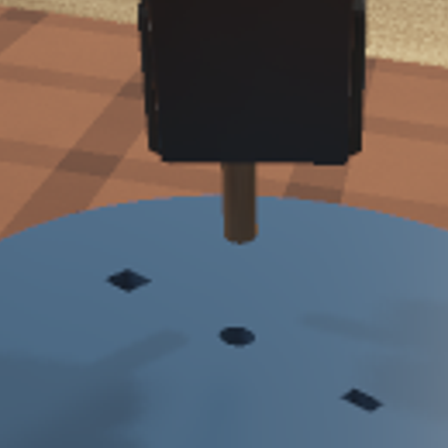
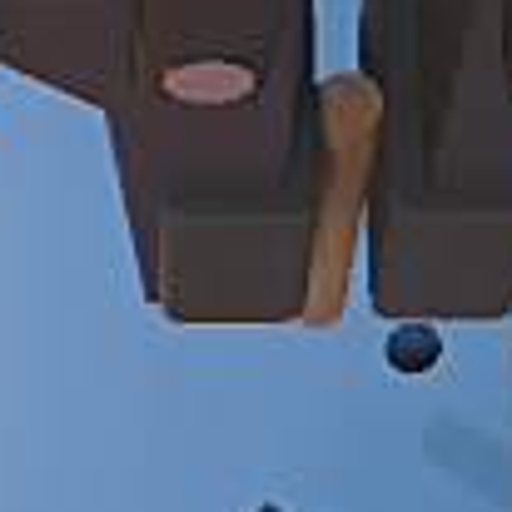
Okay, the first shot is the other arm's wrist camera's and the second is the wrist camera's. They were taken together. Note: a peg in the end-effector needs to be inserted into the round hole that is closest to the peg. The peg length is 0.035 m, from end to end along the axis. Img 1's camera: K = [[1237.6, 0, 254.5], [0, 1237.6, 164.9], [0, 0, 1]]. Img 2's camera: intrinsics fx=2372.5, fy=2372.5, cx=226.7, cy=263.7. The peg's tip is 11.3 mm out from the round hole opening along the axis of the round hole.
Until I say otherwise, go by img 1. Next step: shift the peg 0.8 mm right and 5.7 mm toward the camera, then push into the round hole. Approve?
No. Swing the peg's top 6° right and 13° away from the camera, pivoting on its tip. Then make that move, and push it straight in.
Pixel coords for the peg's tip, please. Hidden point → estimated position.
[240, 233]
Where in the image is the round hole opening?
[236, 336]
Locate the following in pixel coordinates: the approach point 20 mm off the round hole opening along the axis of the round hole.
[251, 189]
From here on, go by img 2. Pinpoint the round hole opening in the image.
[413, 347]
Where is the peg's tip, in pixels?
[316, 301]
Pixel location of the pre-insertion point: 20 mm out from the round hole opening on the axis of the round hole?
[374, 231]
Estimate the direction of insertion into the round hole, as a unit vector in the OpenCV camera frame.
[0.21, 0.45, 0.87]
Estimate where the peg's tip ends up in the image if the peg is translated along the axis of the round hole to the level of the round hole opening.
[341, 363]
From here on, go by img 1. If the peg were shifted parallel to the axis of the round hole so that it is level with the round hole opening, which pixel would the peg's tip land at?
[233, 312]
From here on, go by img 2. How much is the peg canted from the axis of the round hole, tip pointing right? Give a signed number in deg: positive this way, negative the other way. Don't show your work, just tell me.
-11
